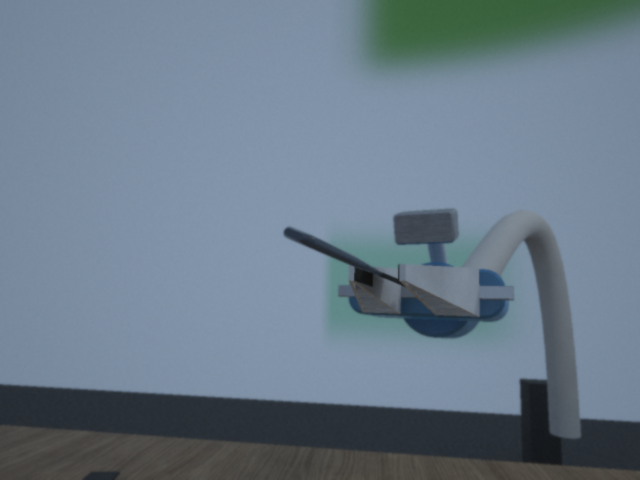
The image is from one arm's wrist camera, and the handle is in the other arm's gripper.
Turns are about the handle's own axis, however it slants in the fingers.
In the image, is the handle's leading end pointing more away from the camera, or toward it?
Toward
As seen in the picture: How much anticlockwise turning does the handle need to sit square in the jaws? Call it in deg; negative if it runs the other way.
22
